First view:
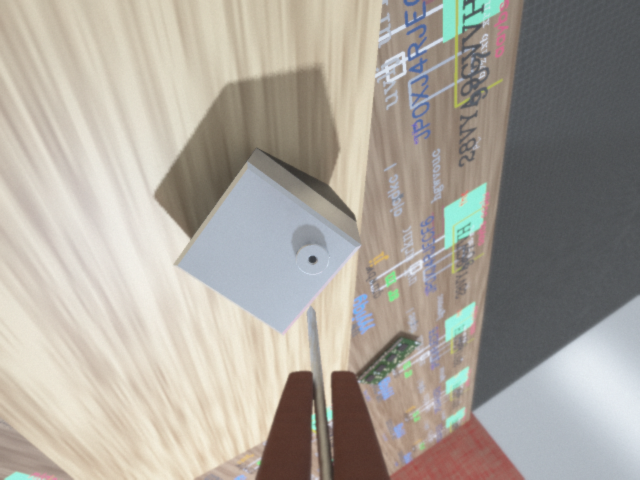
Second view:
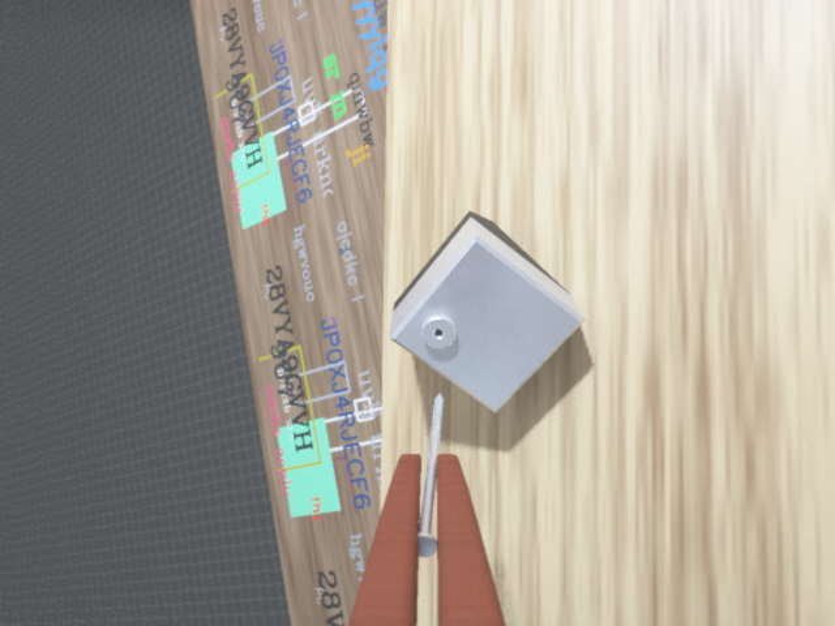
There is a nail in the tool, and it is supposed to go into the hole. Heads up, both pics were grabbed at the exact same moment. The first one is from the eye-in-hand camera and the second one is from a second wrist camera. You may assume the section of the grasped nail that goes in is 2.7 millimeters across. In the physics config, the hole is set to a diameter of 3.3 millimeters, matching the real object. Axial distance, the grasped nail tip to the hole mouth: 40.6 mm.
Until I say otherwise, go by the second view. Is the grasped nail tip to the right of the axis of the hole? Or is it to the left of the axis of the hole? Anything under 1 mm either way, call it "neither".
neither
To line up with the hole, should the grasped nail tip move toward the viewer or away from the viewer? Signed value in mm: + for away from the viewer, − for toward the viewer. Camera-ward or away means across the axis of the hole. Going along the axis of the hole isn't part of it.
-2.7
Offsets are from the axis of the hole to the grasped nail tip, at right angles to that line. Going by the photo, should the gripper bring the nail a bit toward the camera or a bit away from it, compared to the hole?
A bit toward the camera, 2.7 mm.
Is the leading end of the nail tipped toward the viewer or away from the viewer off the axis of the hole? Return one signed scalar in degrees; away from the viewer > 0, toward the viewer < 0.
-0.1
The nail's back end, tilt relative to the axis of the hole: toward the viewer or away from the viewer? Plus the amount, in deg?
0.1 degrees away
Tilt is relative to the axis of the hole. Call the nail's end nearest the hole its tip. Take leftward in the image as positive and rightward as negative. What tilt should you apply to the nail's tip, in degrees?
3.6°
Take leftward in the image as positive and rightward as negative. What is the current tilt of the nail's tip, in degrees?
-3.6°
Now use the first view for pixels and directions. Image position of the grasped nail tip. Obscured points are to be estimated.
(310, 305)
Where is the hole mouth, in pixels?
(312, 259)
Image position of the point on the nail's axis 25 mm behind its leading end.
(315, 354)
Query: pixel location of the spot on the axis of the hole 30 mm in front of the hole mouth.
(311, 297)
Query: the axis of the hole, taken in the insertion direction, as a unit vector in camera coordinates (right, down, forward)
[0.00, -0.36, 0.93]
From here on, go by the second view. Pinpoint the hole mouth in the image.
(438, 333)
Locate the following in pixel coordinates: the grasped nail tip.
(439, 393)
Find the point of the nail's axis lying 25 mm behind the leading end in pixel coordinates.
(434, 438)
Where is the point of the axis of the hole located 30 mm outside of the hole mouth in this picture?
(439, 370)
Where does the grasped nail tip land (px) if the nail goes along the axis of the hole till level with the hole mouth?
(439, 340)
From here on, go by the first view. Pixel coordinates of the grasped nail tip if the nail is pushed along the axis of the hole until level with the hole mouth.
(312, 253)
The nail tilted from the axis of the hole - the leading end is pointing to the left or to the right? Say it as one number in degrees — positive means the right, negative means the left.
-3.6
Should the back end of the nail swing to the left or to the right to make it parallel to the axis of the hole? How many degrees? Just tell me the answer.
3.6 degrees left
